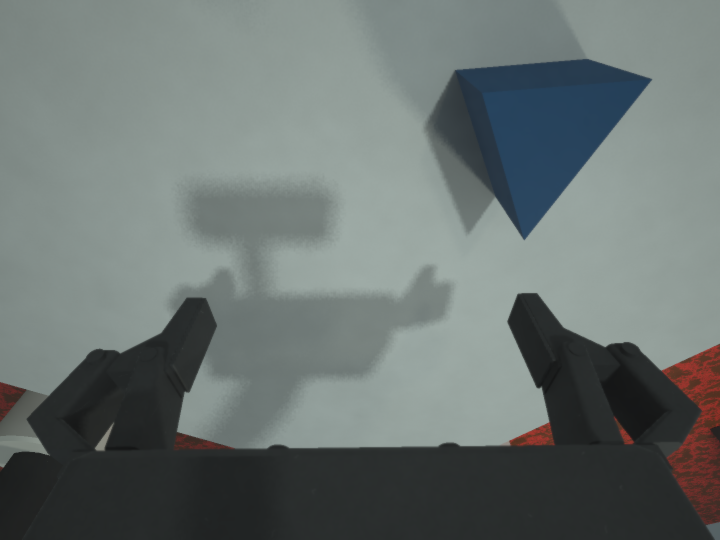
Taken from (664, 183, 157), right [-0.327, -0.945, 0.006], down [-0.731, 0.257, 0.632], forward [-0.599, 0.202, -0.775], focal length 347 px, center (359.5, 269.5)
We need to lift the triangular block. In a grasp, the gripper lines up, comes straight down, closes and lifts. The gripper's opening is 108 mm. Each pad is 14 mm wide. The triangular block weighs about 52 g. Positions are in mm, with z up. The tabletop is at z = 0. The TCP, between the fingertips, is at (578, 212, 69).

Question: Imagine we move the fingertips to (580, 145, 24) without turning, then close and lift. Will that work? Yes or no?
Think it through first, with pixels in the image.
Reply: Open fingertips: (380, 194) and (638, 191)
Their height above the table: 24 mm
Way in: clear.
The fingers overlap it by 15 mm from their tips.
Width at the pads: 18 mm
Once gripped, the pads press on it about 25° from head-on.
Weight: about 52 g
Center of mass: (528, 130), 24 mm horizontally from the middle of where it's gripped
The pads can hold that.
Answer: Yes

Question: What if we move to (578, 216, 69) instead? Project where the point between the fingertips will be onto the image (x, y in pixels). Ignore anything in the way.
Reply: (348, 313)

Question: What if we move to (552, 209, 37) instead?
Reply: (384, 296)

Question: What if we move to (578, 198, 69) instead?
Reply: (397, 300)

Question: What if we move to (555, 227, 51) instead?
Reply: (345, 322)
